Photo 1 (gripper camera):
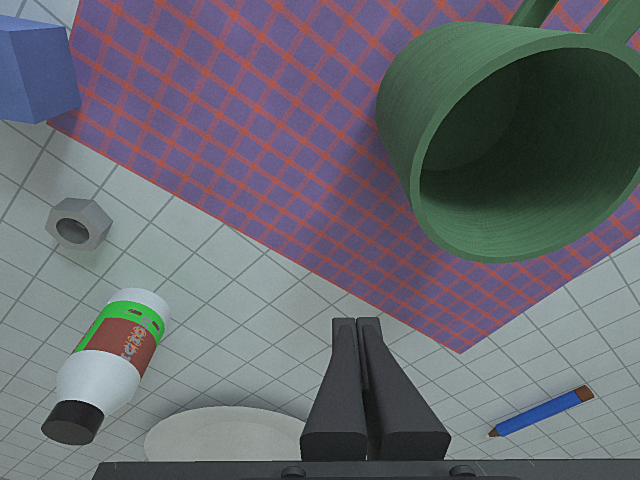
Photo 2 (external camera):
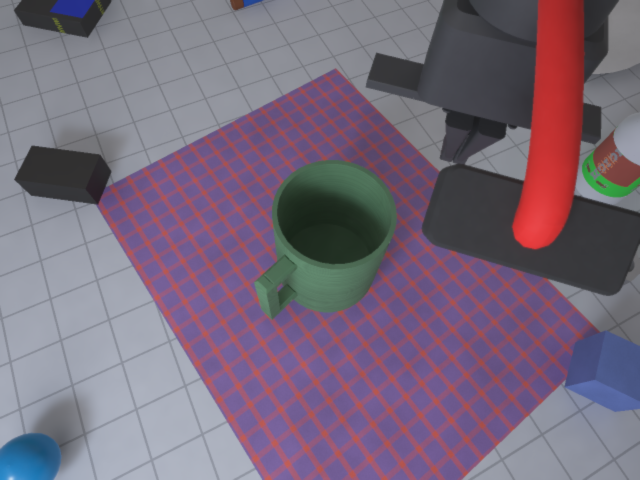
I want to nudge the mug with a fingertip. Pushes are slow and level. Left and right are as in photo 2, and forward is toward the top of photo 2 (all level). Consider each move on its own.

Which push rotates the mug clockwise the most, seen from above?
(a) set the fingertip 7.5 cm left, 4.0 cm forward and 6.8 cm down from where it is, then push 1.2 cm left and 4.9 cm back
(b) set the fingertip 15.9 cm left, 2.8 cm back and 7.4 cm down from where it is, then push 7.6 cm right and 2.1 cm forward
(b)

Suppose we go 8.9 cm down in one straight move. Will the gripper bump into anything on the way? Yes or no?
Yes
